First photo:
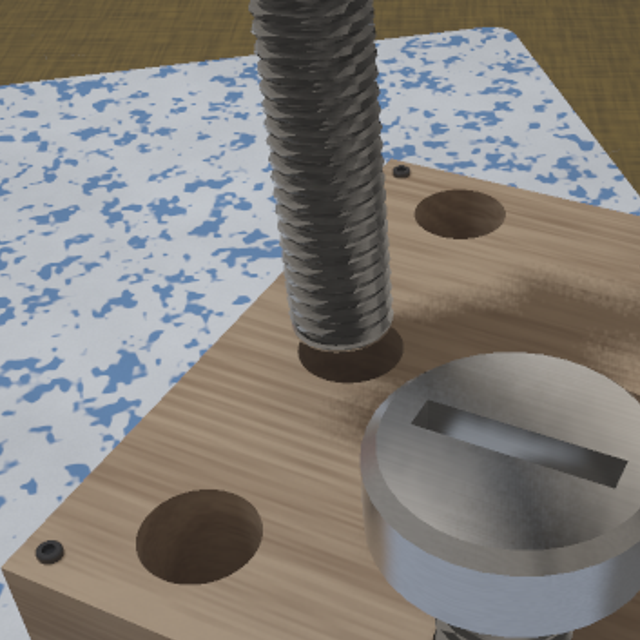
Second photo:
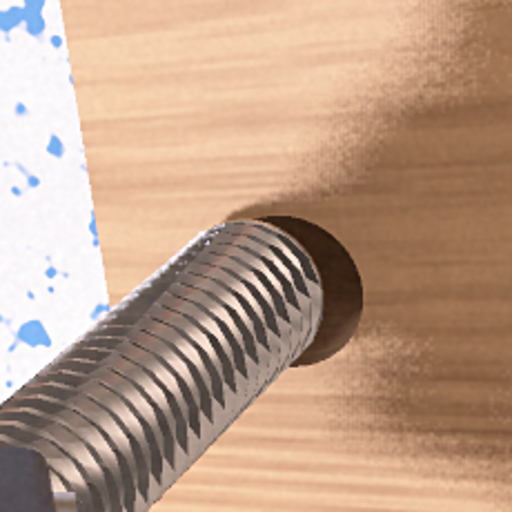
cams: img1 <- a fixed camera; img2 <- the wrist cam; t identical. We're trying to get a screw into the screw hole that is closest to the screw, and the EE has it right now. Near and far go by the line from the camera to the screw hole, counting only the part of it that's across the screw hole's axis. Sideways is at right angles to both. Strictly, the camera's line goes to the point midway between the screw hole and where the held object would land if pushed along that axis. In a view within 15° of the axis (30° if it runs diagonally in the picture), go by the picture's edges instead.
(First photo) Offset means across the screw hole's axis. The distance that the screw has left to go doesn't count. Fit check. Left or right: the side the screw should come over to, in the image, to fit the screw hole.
Right
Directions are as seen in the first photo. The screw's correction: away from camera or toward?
Toward the camera.
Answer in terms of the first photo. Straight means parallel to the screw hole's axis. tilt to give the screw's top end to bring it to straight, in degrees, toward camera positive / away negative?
+1.7°
